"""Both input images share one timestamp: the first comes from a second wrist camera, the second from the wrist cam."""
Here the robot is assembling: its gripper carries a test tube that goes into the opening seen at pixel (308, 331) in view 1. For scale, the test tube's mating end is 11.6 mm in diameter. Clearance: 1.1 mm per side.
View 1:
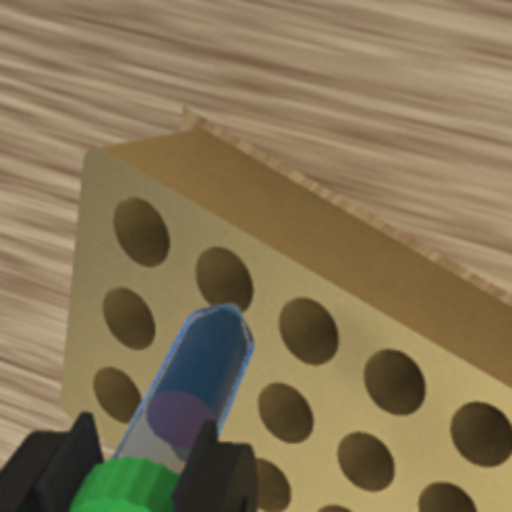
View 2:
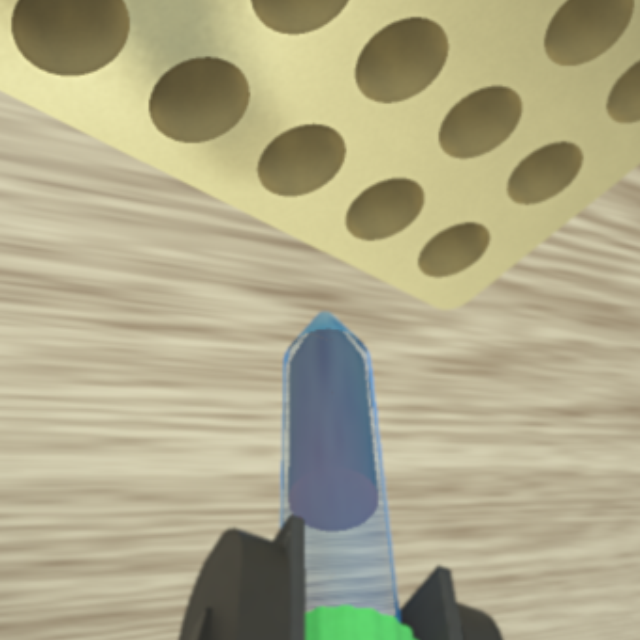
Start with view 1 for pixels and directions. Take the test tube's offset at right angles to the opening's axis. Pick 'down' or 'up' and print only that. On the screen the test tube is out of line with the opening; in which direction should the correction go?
down

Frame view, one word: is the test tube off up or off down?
up

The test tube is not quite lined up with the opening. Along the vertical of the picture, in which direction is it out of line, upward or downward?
Upward

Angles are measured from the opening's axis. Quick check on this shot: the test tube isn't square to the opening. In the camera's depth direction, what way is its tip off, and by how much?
Away from the camera, 15.8°

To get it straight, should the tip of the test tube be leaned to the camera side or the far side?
Lean it 15.8° to the camera side.

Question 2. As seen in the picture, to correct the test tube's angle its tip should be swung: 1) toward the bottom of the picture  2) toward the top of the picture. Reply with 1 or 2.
1

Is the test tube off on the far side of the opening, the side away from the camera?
No

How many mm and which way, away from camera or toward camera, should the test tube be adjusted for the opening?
4.4 mm away from the camera.

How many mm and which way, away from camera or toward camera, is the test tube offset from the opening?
4.4 mm toward the camera.
